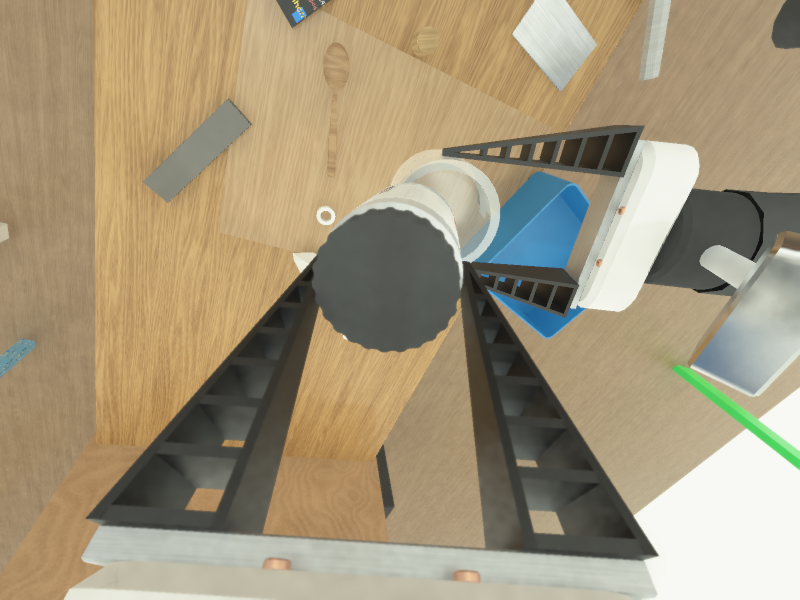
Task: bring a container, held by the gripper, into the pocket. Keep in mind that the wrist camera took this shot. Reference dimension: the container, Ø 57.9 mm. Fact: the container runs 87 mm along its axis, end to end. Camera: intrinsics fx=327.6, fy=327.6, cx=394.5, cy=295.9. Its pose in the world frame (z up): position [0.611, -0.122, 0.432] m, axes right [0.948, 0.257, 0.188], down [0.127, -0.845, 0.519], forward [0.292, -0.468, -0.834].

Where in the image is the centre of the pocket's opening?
(442, 220)
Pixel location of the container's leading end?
(407, 232)
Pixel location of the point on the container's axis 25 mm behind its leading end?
(403, 243)
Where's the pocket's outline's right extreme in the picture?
(490, 207)
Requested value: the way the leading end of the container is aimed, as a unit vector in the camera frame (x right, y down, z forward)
[0.13, -0.41, 0.90]
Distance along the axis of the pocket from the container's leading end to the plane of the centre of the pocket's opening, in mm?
9.6 mm
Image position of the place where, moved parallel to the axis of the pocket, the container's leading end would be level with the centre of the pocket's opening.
(407, 227)
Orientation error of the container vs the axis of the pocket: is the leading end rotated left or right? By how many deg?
6° right
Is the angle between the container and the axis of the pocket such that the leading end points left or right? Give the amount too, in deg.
6° right
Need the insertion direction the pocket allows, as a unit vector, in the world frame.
[0.21, 0.00, -0.98]
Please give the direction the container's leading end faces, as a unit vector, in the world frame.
[0.34, -0.04, -0.94]
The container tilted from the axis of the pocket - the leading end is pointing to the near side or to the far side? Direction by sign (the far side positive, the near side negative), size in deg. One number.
6
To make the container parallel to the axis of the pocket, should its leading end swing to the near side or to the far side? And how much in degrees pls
6° to the near side
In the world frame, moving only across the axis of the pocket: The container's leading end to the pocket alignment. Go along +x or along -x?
+x
